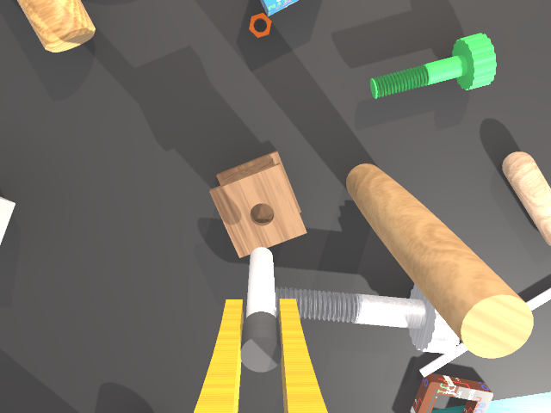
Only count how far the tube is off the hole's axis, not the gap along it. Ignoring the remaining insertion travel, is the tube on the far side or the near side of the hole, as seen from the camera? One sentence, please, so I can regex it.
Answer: It is on the far side.

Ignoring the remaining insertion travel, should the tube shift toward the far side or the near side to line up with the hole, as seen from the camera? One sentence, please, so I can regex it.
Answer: It should shift toward the near side.

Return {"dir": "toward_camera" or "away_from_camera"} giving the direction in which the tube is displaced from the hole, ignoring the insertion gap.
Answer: {"dir": "away_from_camera"}
